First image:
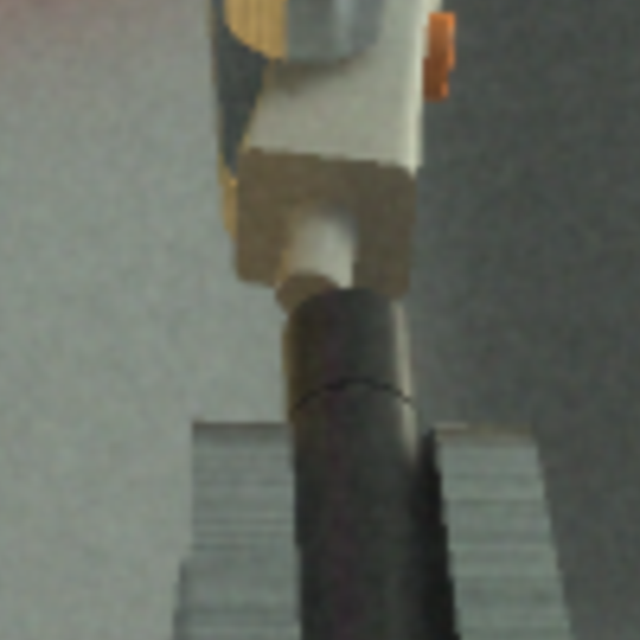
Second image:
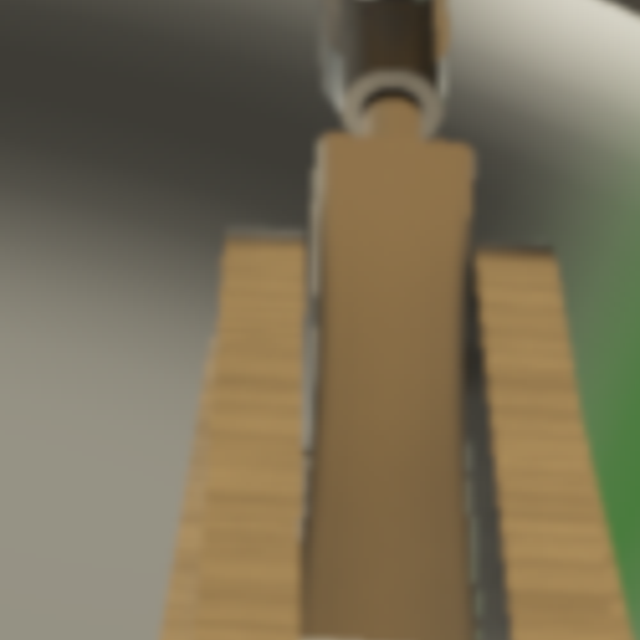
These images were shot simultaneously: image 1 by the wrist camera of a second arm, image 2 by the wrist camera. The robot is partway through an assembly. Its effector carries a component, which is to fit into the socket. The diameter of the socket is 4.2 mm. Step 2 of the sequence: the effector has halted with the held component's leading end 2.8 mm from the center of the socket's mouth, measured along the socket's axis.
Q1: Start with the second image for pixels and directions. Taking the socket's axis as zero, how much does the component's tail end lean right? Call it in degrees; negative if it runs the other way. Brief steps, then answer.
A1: Leading end at [393, 117]
30 mm back along its center line: [382, 560]
If it were straight, that would be at [409, 508]
The difference has a component of 29.6 px left
At about 19.17 px/mm, that's 29.6 / 19.17 = 1.5 mm
Its tail end leans asin(1.5 / 30) = 3° that way, so its leading end points right
Answer: -3

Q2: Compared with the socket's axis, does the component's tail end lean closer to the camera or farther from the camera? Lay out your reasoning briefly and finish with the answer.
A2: If it were straight, the component would be seen about 41° from end-on
It's seen about 50° from end-on
Its tail end leans 50 - 41 = 9° farther from the camera, so its leading end points closer to the camera
Answer: farther

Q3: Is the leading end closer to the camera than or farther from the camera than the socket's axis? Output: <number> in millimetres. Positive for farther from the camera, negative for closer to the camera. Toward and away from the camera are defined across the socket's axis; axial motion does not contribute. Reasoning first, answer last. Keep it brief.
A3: The second image: leading end at [393, 117], socket at [392, 110]
The first image: leading end at [310, 298], socket at [348, 338]
Let g be the gap along the axis, d the offset away from the second image's camera, and s the offset to the right in the second image
s ≈ 0.1 mm
In the second image it looks 0.5 mm out along the axis: 0.65 g + 0.76 d = 0.5
In the first image it looks -1.8 mm across the axis (right is positive): 0.98 d - 0.2 s = -1.8
Solving: g = 2.9 mm, d = -1.8 mm
Answer: -1.8
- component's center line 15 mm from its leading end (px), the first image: [343, 114]
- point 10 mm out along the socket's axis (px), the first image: [339, 210]
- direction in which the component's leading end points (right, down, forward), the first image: [-0.16, 0.50, -0.85]
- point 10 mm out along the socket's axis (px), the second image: [396, 218]
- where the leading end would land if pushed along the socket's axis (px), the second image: [392, 89]
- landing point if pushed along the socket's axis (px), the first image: [312, 335]

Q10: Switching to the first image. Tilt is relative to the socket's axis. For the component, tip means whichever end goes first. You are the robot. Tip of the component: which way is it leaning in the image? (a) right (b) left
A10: b
